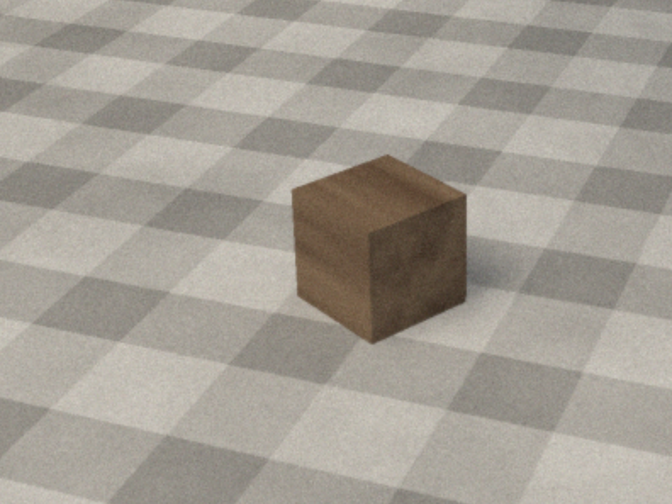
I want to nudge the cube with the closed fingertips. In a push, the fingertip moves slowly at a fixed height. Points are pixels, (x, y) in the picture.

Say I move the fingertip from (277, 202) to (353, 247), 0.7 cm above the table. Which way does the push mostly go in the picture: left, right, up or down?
right

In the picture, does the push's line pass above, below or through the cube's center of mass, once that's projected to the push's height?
Through it

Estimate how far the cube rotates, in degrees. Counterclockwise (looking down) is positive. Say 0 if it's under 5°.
0
